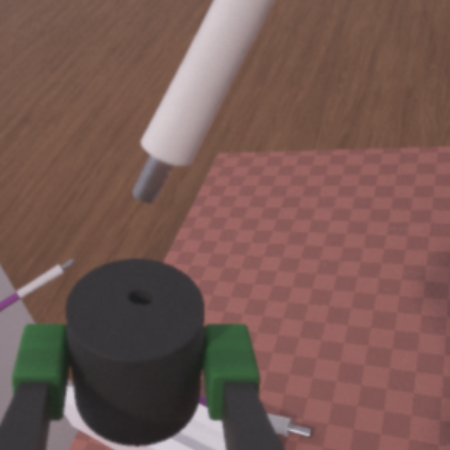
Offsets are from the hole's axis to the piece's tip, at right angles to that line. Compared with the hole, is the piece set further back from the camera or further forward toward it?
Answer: Further back

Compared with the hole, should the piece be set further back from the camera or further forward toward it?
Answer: Further forward

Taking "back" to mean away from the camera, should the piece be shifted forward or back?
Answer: forward

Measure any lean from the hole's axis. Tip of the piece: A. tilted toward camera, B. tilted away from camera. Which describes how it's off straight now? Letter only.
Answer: B

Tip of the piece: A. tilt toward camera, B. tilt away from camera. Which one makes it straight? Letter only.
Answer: A

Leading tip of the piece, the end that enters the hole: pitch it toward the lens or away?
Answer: Toward the lens

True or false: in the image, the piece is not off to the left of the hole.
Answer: True

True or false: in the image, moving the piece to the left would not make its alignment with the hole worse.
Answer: True

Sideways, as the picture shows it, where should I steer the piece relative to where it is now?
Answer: Further left

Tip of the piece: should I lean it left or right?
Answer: Right.
